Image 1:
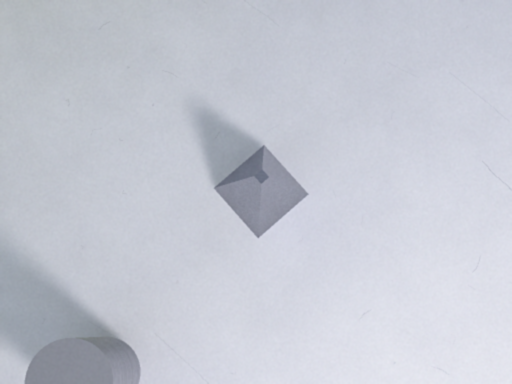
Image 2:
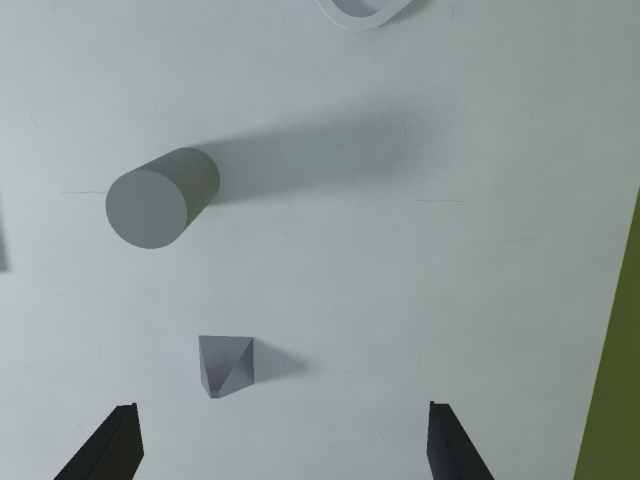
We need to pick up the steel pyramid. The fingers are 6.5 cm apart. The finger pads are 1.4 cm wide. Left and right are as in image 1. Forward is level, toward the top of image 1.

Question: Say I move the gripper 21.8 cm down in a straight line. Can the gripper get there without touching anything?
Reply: No.
